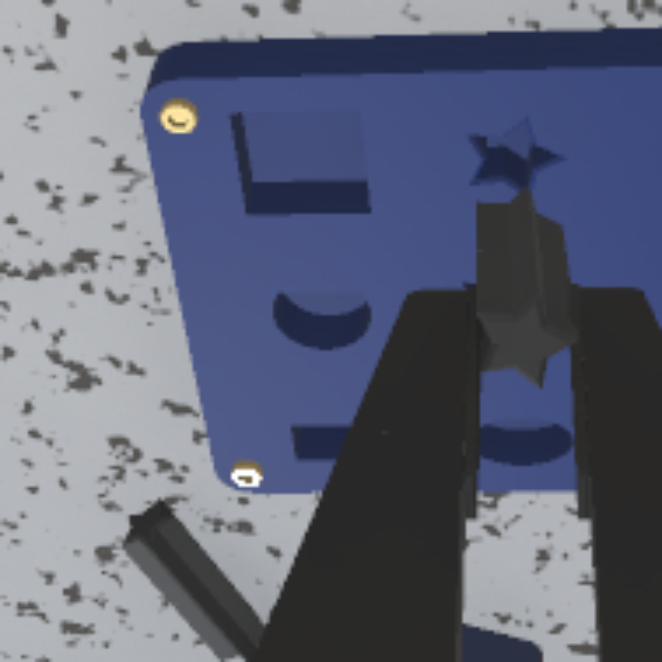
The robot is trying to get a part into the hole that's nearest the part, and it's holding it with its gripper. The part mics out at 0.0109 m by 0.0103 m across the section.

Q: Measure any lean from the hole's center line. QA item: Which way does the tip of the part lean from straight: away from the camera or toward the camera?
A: The tip leans 20° away from the camera.
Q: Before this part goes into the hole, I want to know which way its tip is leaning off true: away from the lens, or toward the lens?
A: Away from the lens
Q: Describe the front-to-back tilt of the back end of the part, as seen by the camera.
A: Leaning toward the camera
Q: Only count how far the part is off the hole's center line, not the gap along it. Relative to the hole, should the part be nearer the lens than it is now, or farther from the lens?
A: Farther
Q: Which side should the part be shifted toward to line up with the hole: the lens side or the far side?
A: the far side
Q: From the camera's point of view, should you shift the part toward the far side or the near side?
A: The far side
